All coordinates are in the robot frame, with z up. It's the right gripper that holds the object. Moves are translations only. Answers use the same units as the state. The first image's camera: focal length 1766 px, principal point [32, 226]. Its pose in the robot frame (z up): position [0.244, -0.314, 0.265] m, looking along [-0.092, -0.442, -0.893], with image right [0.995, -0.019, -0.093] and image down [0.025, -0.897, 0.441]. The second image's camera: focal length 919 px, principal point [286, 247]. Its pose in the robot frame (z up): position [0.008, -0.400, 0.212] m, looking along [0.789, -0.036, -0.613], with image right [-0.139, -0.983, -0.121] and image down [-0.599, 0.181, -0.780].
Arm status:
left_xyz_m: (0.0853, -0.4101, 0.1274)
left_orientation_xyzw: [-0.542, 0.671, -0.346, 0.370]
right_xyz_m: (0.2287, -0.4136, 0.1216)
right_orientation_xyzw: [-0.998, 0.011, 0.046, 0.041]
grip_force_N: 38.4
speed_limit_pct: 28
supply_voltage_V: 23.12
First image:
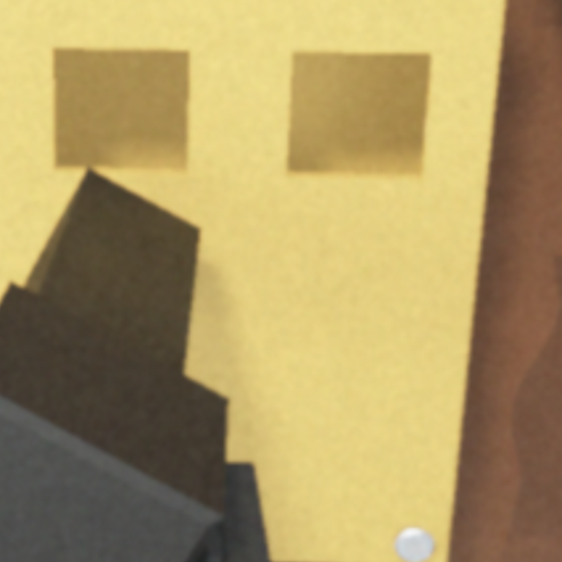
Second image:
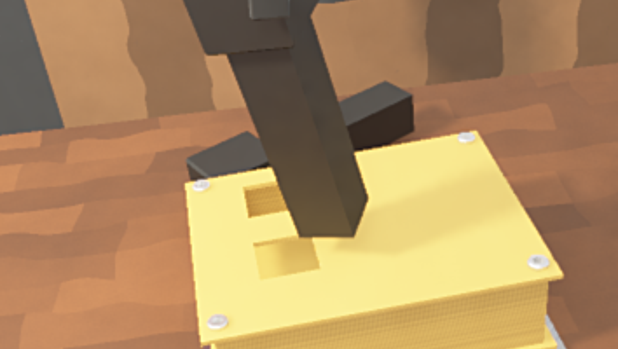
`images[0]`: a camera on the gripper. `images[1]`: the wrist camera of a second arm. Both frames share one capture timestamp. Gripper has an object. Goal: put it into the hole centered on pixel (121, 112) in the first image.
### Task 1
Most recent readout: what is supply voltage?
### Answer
23.12 V
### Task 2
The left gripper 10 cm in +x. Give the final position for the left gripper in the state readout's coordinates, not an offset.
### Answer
(0.1853, -0.4101, 0.1274)
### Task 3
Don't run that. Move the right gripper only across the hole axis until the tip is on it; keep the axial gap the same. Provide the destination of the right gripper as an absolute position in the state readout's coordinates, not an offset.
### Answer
(0.2291, -0.3972, 0.1216)
